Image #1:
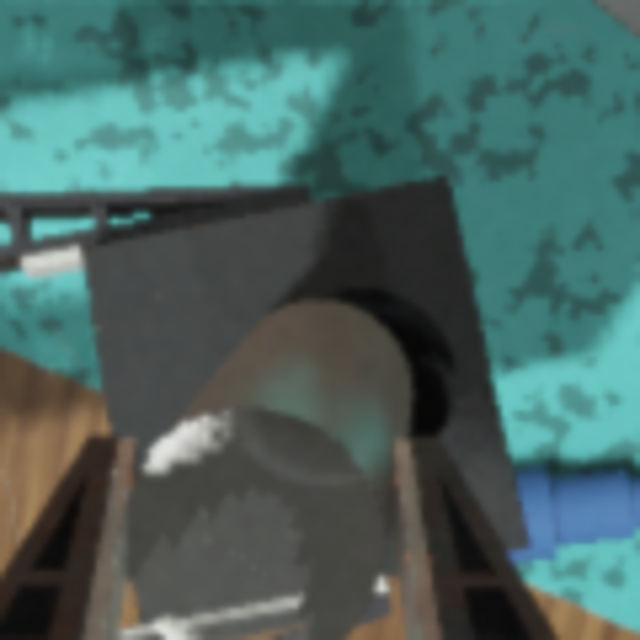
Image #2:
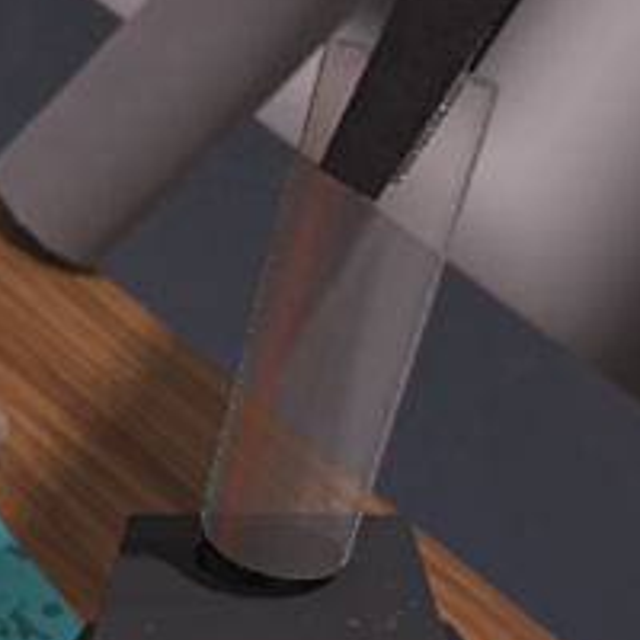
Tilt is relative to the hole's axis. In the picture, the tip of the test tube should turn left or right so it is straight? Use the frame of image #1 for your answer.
left

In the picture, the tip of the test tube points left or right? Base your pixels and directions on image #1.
right

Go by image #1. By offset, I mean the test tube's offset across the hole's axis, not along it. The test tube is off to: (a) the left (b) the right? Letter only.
a

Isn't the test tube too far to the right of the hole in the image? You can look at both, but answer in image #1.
No

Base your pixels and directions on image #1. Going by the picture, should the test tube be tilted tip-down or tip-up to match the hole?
tip-down

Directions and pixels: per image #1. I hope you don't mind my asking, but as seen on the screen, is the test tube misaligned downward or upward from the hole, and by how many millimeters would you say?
Downward, 1.6 mm

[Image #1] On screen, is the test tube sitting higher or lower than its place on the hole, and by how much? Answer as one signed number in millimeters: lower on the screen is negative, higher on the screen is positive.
-1.6 mm
